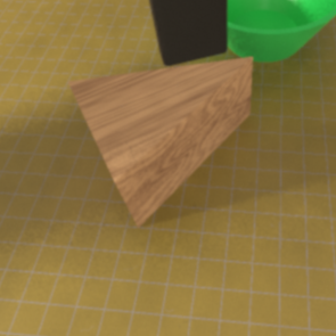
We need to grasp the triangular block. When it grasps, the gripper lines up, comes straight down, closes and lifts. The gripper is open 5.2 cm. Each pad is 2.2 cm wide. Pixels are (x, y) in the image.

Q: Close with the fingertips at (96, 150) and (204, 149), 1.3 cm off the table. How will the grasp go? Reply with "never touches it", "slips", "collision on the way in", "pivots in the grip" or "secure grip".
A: collision on the way in
